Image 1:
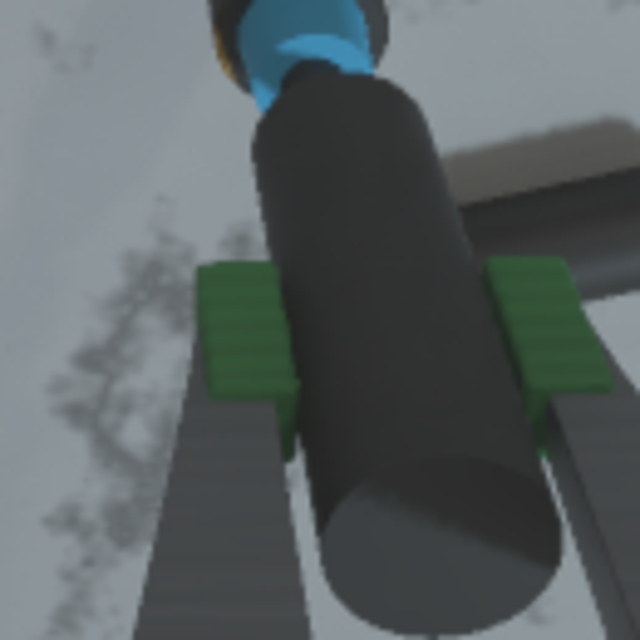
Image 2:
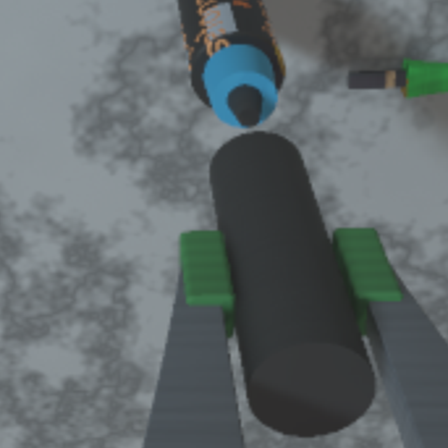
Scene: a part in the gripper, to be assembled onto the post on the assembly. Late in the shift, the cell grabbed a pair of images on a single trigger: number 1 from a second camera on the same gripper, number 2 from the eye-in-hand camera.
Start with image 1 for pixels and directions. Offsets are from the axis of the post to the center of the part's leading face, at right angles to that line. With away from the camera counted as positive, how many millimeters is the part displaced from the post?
-5 mm
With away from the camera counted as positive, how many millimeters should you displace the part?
5 mm
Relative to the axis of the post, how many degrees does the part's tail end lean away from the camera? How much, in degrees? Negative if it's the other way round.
-1
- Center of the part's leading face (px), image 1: (340, 146)
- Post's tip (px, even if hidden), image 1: (322, 121)
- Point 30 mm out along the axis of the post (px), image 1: (367, 306)
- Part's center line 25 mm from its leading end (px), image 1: (381, 308)
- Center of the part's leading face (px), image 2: (256, 170)
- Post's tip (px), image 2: (249, 118)
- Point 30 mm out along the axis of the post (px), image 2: (274, 212)
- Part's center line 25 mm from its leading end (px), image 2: (278, 259)
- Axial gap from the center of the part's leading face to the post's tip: 11 mm
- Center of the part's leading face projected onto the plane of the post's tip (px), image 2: (248, 138)
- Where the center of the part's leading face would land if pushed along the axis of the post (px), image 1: (325, 85)
